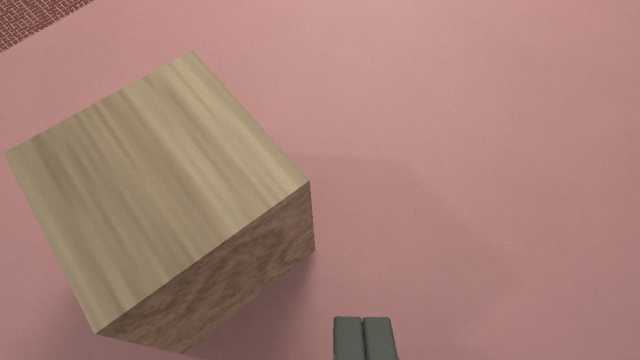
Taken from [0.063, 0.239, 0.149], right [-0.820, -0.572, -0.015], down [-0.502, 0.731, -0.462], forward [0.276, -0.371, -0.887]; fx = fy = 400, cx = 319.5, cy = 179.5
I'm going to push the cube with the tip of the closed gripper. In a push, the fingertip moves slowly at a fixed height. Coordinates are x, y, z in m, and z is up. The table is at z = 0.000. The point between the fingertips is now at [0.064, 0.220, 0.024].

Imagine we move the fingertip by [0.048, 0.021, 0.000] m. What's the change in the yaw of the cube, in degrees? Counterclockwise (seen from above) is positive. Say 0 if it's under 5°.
-20

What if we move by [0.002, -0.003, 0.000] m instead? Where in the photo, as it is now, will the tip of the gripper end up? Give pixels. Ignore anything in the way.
[360, 314]
